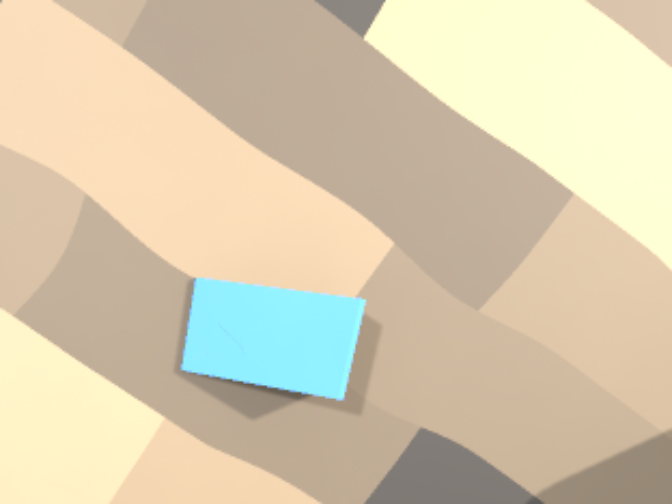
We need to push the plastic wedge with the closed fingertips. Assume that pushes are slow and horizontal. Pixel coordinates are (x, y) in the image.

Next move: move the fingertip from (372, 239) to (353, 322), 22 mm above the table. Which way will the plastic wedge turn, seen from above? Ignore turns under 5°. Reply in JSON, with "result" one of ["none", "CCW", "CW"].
{"result": "CW"}
